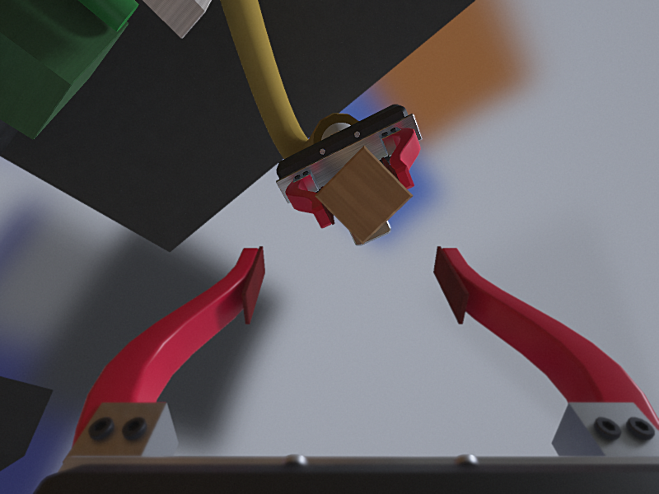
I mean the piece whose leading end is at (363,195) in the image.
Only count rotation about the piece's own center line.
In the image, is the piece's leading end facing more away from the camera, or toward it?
Toward

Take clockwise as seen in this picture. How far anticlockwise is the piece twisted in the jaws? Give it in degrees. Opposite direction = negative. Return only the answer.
20

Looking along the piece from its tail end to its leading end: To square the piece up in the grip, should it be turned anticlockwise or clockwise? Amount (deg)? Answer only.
20° anticlockwise

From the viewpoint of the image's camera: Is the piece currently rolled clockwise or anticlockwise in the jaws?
Anticlockwise
